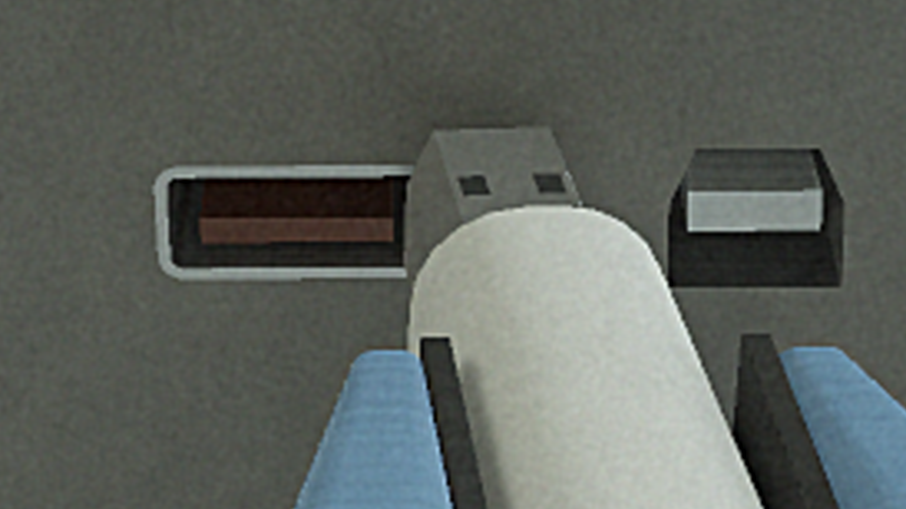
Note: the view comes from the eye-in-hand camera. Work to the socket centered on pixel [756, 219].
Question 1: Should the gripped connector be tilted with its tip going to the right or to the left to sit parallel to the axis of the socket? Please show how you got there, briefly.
Tip at [487, 193]
20 mm back along its center line: [567, 426]
If it were straight, that would be at [501, 422]
The difference has a component of 64.0 px to the right
At about 23.78 px/mm, that's 64.0 / 23.78 = 2.7 mm
Its back end leans asin(2.7 / 20) = 8° that way, so its tip points to the left
Answer: right
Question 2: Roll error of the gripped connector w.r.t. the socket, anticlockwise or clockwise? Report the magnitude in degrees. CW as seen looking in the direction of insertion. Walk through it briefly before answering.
Across its tip, its midline runs from [405, 195] to [569, 190]
Matched to the socket, that would run from [405, 199] to [569, 186]
So it's rolled about 3° clockwise
Answer: clockwise, 3 deg
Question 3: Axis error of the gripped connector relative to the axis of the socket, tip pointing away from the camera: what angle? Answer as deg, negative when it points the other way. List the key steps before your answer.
If it were straight, the gripped connector would be seen about 29° from end-on
It's seen about 31° from end-on
Its back end leans 31 - 29 = 2° further from the camera, so its tip points nearer to the camera
Answer: -2
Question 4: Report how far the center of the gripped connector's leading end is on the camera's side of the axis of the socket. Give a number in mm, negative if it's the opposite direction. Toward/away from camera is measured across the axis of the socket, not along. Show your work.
Tip at [487, 193], socket at [756, 219]
Gap along the axis ≈ 1.9 mm
Pushed straight in, it lands at [486, 174]
Its miss has a component of 76.6 px nearer to the camera
Scale that way ≈ 18.04 px/mm
Offset = 76.6 / 18.04 = 4.2 mm
Answer: +4.2
